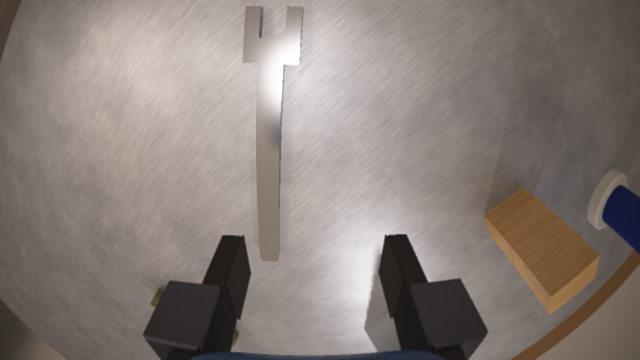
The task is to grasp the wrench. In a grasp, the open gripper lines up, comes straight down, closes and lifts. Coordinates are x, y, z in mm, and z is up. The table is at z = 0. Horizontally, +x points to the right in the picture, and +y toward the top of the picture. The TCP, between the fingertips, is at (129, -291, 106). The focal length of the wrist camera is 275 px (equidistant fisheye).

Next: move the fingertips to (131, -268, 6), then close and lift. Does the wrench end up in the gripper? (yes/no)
no
